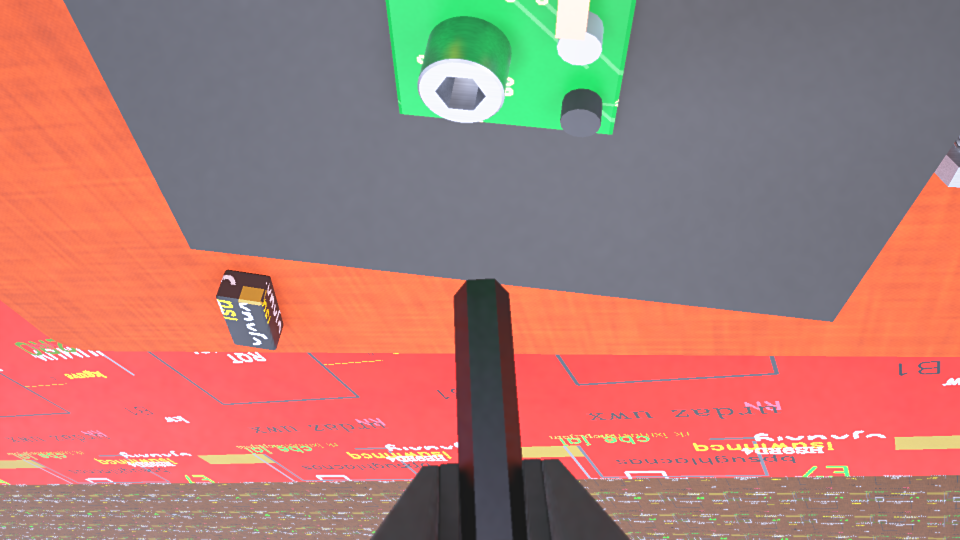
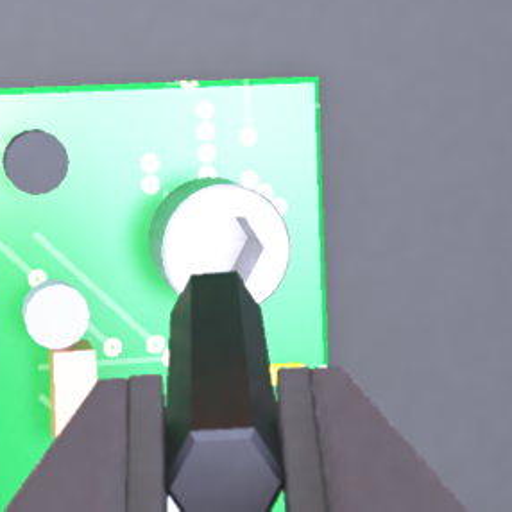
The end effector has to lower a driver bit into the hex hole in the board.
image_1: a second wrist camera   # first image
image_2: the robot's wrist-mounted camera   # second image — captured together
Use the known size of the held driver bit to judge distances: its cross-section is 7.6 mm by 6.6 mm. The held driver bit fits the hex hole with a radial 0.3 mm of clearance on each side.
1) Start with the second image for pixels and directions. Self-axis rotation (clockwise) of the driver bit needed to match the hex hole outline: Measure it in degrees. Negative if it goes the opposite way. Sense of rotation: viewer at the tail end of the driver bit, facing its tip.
2
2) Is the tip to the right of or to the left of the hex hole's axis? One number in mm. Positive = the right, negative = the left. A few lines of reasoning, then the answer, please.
Tip at [215, 309], hex hole at [227, 250]
Gap along the axis ≈ 36.2 mm
Pushed straight in, it lands at [150, 253]
Its miss has a component of 77.2 px to the left
Scale that way ≈ 9.21 px/mm
Offset = 77.2 / 9.21 = 8.4 mm
Answer: -8.4
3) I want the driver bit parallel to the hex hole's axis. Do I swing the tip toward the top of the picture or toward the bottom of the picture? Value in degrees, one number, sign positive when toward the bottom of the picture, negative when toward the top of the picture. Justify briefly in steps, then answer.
Tip at [215, 309]
30 mm back along its center line: [222, 444]
If it were straight, that would be at [305, 386]
The difference has a component of 57.0 px toward the bottom of the picture
At about 15.64 px/mm, that's 57.0 / 15.64 = 3.6 mm
Its tail end leans asin(3.6 / 30) = 7° that way, so its tip points toward the top of the picture
Answer: 7
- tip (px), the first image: [481, 292]
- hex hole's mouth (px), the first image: [460, 93]
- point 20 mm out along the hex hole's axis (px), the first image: [440, 191]
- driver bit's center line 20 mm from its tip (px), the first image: [488, 421]
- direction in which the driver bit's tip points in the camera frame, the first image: [-0.04, -0.77, 0.64]
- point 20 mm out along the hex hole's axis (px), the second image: [269, 277]
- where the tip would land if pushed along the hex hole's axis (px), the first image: [512, 99]
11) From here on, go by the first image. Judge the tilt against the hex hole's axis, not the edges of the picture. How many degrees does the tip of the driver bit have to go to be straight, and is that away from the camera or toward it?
8°, toward the camera
